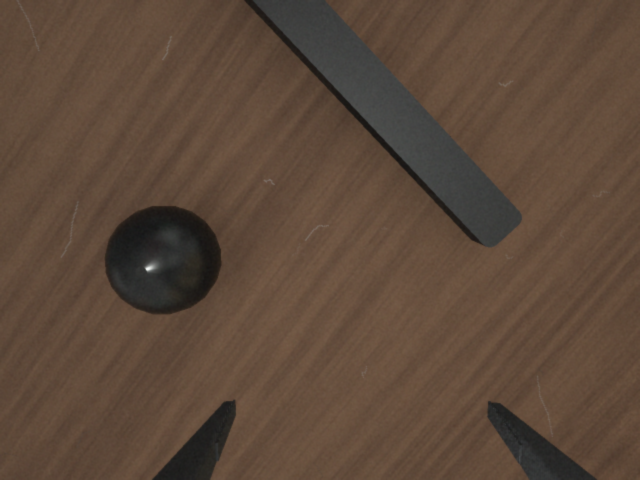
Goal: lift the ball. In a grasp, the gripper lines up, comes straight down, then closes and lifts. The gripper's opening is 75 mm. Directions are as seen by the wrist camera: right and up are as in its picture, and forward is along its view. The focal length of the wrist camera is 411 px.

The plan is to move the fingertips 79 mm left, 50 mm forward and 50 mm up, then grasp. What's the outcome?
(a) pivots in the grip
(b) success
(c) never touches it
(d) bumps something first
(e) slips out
b
